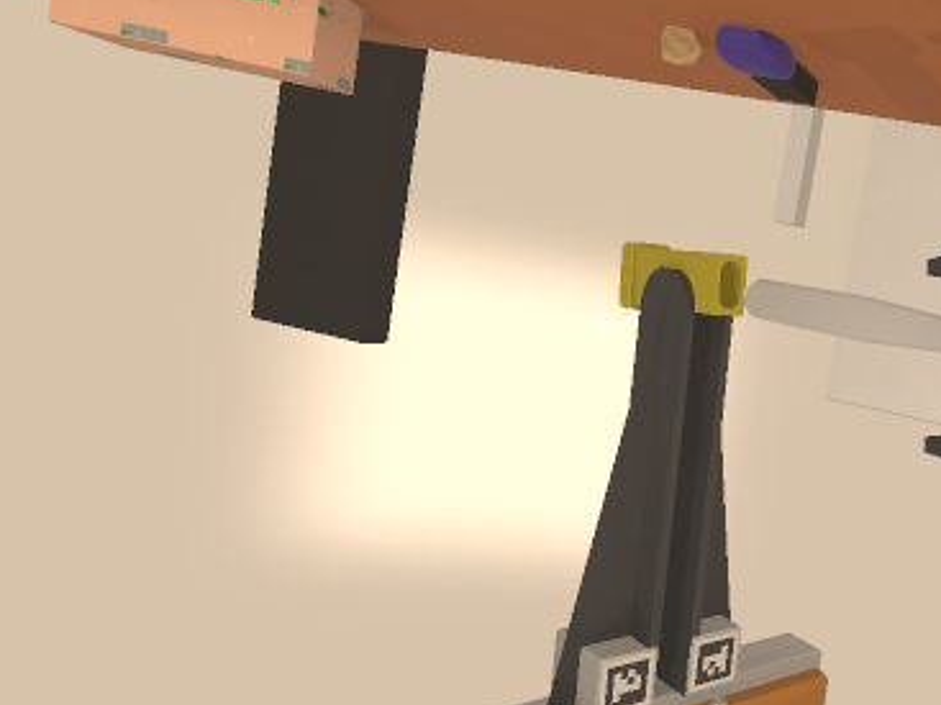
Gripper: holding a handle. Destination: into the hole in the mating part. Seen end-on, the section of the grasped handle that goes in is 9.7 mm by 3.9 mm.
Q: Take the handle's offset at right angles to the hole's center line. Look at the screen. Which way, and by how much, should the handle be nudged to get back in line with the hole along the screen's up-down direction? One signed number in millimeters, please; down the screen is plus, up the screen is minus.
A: -2.3 mm
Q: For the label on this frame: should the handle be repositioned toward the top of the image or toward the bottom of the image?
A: Top
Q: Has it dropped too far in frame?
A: Yes
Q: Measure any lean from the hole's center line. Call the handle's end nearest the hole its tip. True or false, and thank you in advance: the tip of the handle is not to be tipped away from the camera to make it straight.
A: True
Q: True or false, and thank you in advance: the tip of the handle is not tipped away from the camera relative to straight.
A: False
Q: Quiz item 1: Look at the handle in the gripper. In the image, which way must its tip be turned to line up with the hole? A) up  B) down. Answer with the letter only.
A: B
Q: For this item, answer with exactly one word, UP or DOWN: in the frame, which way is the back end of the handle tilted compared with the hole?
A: DOWN
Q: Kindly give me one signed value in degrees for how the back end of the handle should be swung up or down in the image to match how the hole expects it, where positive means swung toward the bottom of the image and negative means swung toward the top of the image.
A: -3°
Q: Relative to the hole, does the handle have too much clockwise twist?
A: Yes.
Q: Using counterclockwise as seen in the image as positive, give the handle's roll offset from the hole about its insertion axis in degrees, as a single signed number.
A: -10
